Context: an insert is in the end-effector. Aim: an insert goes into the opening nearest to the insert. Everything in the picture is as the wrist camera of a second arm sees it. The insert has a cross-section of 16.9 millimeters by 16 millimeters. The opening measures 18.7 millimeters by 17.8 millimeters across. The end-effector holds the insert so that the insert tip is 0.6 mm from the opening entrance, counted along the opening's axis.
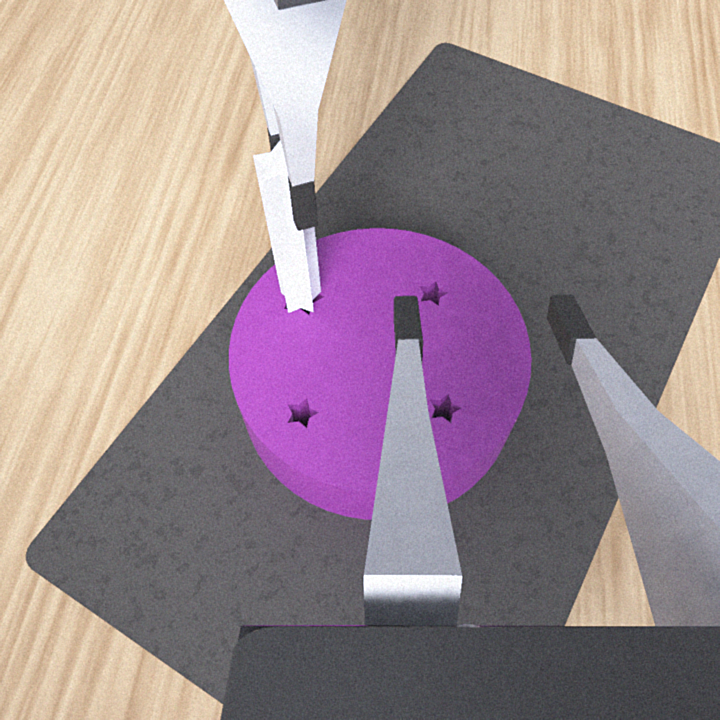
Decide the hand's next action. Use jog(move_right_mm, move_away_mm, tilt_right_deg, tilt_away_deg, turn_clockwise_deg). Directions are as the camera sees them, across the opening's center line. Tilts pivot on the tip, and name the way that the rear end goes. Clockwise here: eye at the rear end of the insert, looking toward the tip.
jog(0.5, 0.9, 1, 4, 18)
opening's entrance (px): [302, 297]
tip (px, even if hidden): [301, 298]
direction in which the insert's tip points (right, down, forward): [0.00, 0.42, 0.91]
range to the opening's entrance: 29.7 cm
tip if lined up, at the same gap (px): [302, 296]
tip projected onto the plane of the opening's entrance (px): [301, 299]
